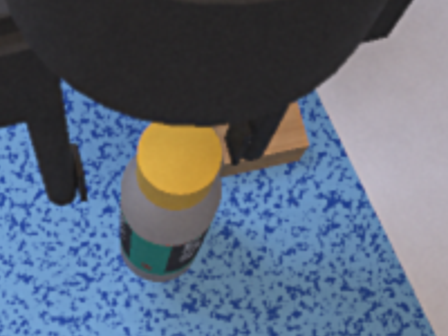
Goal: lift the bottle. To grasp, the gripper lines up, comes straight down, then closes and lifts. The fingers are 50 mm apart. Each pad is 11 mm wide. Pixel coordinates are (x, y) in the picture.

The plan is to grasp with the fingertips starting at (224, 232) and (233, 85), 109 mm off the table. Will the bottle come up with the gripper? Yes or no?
No
